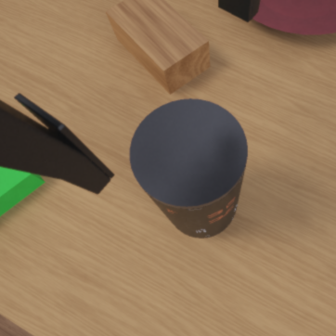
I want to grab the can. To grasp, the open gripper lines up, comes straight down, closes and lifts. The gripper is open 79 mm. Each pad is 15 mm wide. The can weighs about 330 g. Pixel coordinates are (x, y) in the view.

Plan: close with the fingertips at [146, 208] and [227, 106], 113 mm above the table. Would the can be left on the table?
No.
